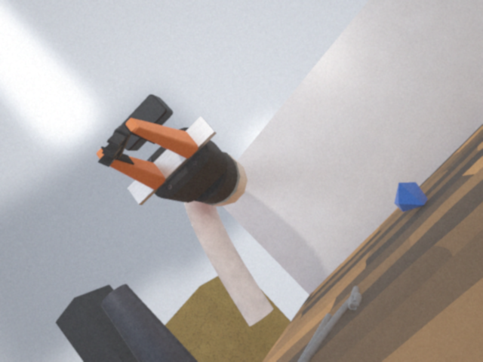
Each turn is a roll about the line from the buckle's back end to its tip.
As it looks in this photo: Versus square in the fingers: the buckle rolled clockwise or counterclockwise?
counterclockwise
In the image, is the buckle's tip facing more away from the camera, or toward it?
toward
